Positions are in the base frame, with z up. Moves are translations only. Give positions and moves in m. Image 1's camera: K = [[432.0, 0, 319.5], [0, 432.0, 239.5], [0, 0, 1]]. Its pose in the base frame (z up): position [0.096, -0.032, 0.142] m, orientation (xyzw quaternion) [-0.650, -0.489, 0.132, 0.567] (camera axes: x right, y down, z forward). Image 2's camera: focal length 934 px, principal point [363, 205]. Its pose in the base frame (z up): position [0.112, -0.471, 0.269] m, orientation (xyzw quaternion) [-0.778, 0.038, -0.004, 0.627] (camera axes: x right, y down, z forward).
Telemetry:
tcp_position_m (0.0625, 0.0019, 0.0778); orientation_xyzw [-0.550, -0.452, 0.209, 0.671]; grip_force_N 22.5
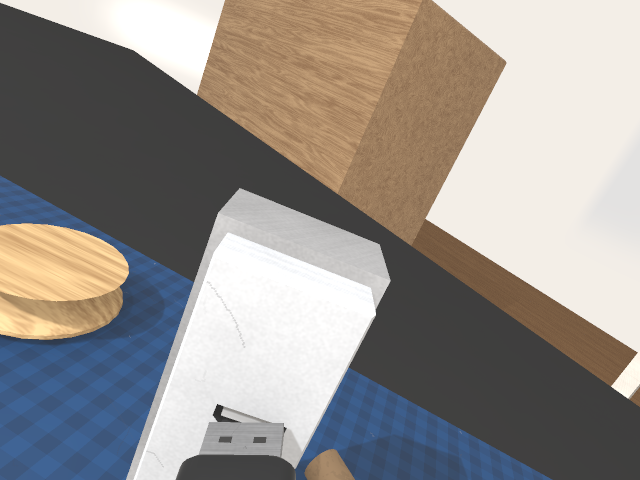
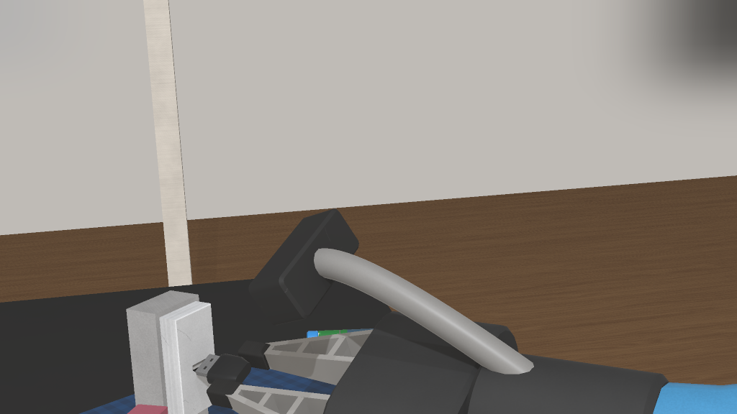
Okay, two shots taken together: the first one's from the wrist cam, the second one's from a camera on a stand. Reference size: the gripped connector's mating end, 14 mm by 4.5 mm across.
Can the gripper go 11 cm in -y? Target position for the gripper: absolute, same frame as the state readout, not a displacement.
(0.0625, -0.1081, 0.0778)
